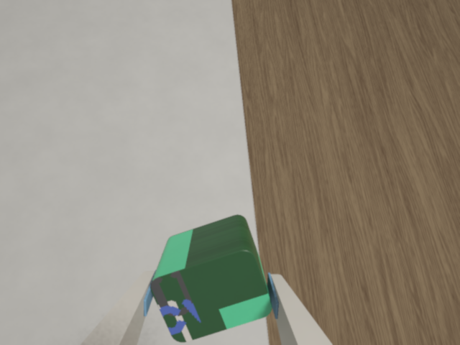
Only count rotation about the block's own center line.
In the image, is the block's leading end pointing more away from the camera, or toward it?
away

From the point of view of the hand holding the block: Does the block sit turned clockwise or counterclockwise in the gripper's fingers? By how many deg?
21.5° counterclockwise

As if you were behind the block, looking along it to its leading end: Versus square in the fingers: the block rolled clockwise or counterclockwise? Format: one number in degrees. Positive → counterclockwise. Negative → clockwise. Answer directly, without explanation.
+21.5

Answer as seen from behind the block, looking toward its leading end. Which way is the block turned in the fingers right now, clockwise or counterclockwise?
counterclockwise
